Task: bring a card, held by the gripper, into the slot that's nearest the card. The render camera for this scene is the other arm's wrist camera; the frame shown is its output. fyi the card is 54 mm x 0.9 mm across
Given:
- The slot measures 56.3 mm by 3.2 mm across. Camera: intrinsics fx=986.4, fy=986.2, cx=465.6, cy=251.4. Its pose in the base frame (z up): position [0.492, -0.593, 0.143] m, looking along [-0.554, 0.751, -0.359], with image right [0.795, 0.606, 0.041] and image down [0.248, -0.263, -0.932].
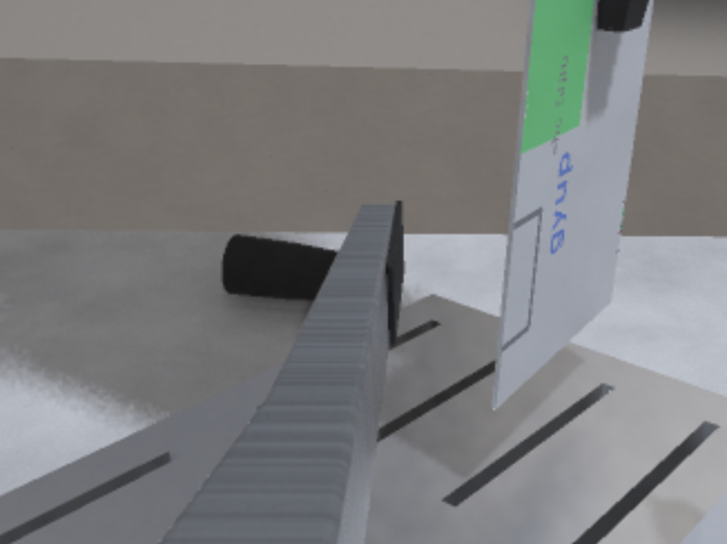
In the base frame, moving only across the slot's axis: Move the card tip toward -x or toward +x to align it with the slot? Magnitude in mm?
+x, 0.3 mm
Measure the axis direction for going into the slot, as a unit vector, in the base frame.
[0.00, 0.00, -1.00]
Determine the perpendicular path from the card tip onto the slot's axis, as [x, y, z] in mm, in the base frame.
[0.3, -5.6, 0.0]
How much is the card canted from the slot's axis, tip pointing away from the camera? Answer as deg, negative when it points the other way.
+1
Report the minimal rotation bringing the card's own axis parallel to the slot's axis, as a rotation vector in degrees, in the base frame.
[0, -2, 0]
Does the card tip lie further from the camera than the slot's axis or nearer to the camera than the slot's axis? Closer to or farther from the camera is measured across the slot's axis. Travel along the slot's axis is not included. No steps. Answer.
Further
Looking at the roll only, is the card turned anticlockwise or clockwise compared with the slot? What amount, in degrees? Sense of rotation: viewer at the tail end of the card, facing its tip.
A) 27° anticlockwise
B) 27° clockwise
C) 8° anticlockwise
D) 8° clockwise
C
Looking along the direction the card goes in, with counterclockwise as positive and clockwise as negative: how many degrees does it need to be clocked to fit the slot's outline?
-8°
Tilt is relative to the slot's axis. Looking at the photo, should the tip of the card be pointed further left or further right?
It should be pointed further right.
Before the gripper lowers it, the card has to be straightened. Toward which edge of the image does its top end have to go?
Left
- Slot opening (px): [537, 438]
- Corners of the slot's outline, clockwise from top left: [440, 500], [602, 382], [615, 387], [455, 507]
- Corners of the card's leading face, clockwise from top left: [495, 405], [604, 304], [608, 305], [499, 406]
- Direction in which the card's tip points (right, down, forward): [-0.07, 0.92, 0.37]
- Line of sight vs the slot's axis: 59°
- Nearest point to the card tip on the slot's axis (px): [543, 360]
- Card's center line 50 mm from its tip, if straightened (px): [579, 93]
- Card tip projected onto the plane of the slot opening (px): [551, 426]
